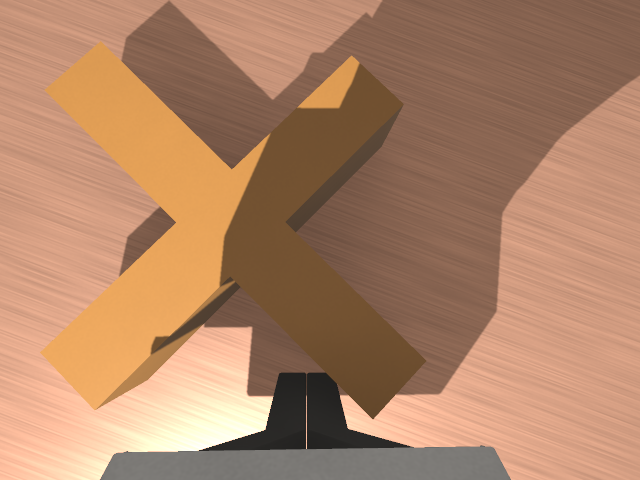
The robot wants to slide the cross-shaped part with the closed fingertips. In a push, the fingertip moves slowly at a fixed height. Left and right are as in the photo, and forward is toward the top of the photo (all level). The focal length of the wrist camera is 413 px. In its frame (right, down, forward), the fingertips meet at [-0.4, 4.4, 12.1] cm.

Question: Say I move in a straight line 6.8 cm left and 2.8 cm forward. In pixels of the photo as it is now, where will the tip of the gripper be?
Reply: [78, 292]

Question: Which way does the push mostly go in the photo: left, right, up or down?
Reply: left

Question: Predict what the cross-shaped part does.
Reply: It slides, and turns clockwise by about 30° (seen from above).

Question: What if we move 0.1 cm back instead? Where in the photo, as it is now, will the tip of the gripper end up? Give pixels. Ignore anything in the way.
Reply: [306, 392]

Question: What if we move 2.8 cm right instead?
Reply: [401, 387]
